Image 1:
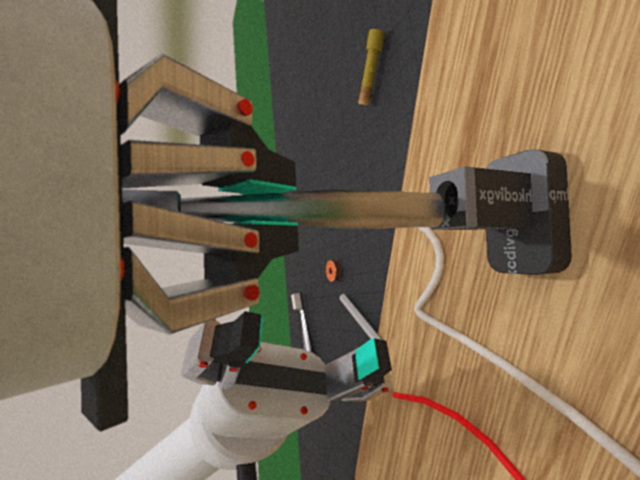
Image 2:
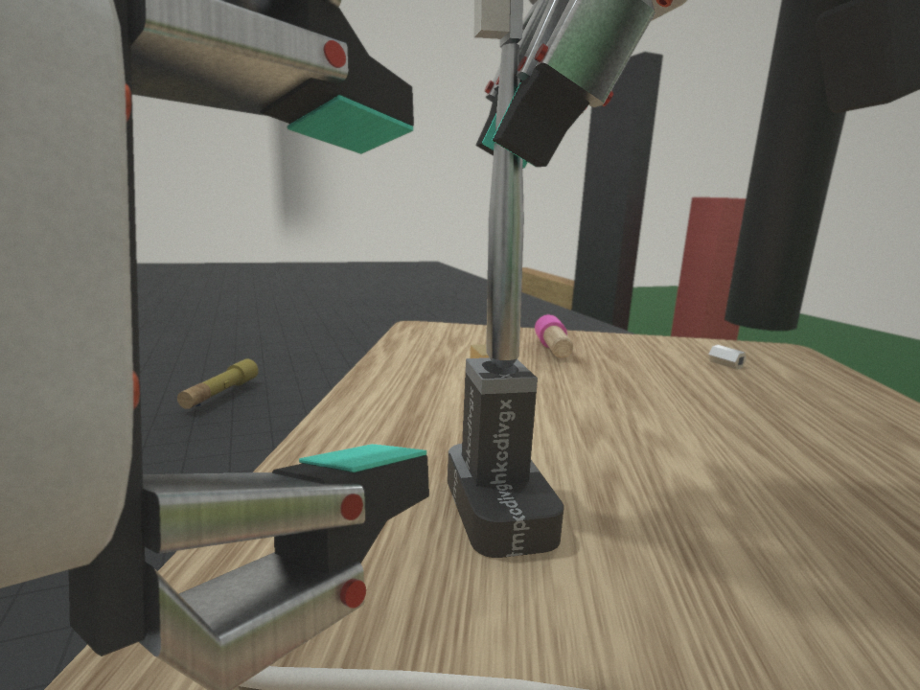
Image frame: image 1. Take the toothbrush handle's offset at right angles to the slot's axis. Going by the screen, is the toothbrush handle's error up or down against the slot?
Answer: The error is down on the screen.
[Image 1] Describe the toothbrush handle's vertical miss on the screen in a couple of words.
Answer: Too far down
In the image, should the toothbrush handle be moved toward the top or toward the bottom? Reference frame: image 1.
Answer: Top
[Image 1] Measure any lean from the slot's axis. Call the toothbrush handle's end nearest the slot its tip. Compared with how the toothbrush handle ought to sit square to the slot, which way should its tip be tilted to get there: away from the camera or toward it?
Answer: Away from the camera
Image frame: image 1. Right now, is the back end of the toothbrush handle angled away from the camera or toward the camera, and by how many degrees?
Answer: Away from the camera, 2 degrees
